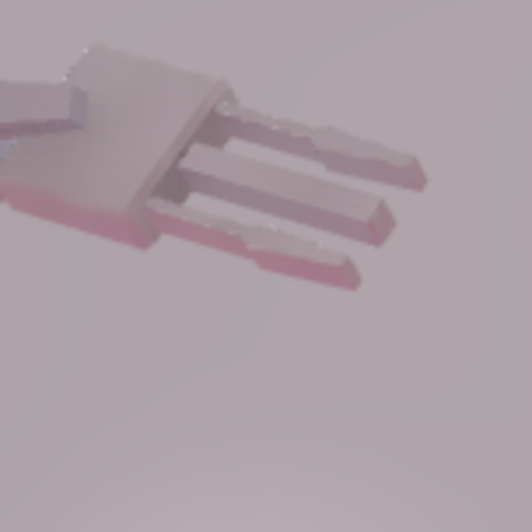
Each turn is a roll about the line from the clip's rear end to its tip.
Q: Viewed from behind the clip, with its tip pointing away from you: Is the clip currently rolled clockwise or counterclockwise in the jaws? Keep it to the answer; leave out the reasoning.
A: Counterclockwise
